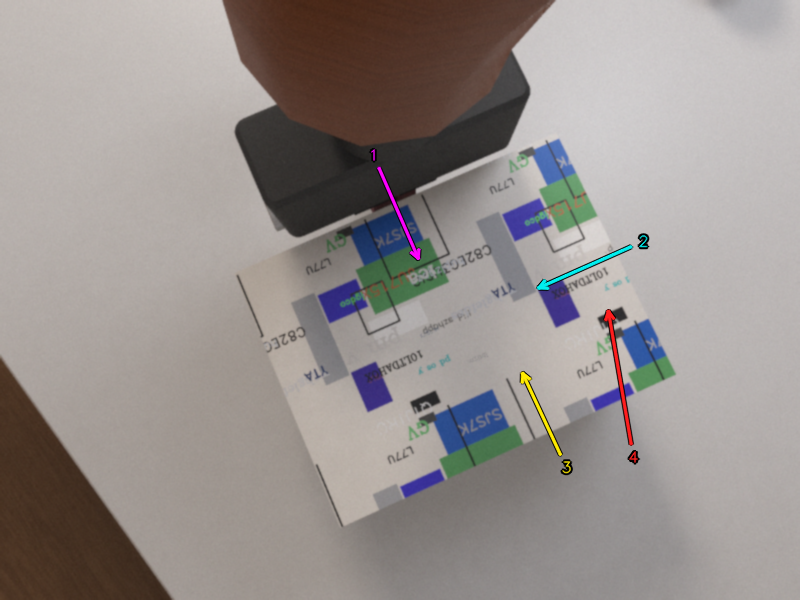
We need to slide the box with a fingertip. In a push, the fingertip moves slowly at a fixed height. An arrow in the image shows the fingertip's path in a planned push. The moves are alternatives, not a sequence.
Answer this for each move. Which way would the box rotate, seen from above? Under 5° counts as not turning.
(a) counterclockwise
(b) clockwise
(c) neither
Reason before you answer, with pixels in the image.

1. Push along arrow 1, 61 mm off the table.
Center of mass: [446, 330]
Path: [379, 168] to [418, 258]
The line of the push goes through the center of mass.
That leaves almost no lever to turn it.
Answer: c

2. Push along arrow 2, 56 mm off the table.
Center of mass: [446, 330]
Path: [630, 246] to [538, 287]
The line of the push goes through the center of mass.
That leaves almost no lever to turn it.
Answer: c
